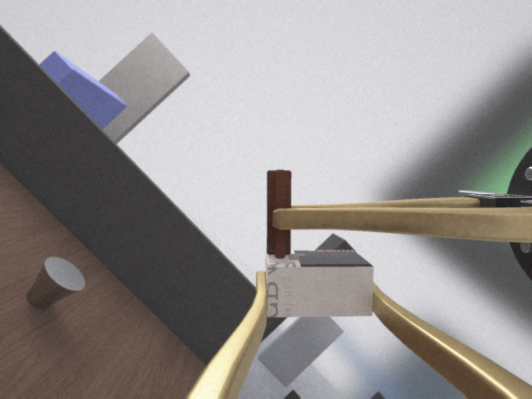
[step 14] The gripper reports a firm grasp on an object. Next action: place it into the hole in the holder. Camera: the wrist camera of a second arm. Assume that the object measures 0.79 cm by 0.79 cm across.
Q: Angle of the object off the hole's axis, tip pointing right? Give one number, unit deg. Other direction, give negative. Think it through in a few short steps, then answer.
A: Tip at (279, 256)
20 mm back along its center line: (279, 194)
If it were straight, that would be at (279, 194)
The difference has a component of 0.1 px left
At about 3.12 px/mm, that's 0.1 / 3.12 = 0.0 mm
Its tail end leans asin(0.0 / 20) = 0° that way
Answer: 0
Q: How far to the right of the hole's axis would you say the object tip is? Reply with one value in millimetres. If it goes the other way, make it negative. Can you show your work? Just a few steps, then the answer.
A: Tip at (279, 256), hole at (293, 256)
Gap along the axis ≈ 0.2 mm
Pushed straight in, it lands at (279, 256)
Its miss has a component of 14.5 px left
Scale that way ≈ 3.08 px/mm
Offset = 14.5 / 3.08 = 4.7 mm
Answer: -4.7
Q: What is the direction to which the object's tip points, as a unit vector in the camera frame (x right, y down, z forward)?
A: [0.00, 1.00, 0.06]
